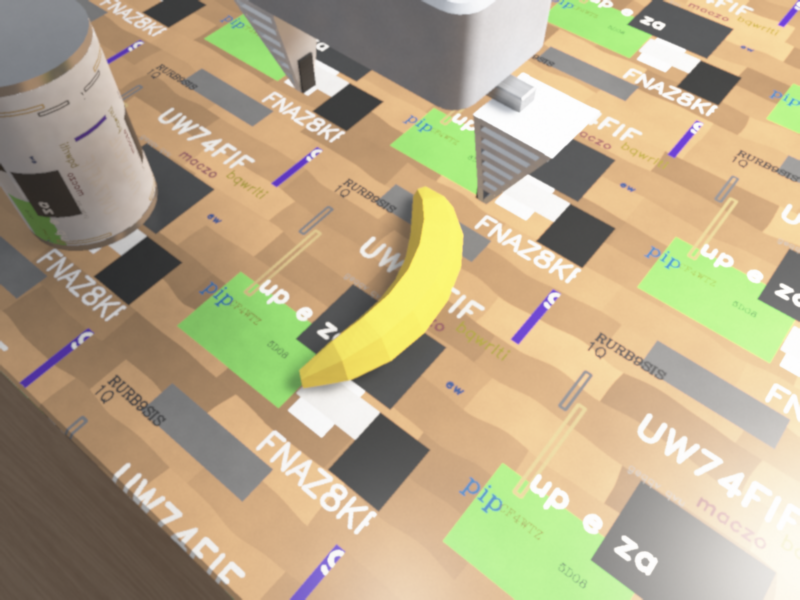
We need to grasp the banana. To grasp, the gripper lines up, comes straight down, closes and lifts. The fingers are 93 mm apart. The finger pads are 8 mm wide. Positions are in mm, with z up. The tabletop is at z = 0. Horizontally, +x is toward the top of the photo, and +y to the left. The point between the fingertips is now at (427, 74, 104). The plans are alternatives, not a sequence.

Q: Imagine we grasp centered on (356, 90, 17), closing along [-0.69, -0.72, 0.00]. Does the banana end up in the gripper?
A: No

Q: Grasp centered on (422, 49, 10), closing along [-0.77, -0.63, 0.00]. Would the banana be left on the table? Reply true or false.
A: false

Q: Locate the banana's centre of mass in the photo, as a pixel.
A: (408, 285)

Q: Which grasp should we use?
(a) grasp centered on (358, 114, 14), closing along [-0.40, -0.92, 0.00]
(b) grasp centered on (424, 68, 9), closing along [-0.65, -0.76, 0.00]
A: (b)

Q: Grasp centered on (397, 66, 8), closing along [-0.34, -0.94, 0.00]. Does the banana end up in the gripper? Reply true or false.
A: true

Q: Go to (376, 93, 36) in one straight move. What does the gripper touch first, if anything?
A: Nothing

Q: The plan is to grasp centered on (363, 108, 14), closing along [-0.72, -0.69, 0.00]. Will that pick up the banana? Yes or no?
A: No

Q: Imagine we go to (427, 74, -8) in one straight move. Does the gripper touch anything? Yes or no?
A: Yes

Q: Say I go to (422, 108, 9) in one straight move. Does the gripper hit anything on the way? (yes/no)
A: yes

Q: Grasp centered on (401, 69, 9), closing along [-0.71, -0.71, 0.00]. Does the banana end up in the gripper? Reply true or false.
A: true
